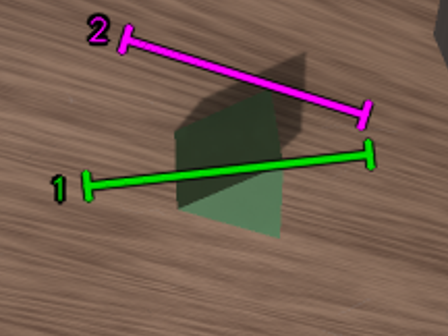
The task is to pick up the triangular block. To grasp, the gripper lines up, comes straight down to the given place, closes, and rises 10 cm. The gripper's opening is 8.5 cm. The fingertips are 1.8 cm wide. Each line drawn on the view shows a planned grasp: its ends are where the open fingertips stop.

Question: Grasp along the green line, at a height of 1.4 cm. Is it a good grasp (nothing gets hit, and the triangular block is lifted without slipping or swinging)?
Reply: Yes.
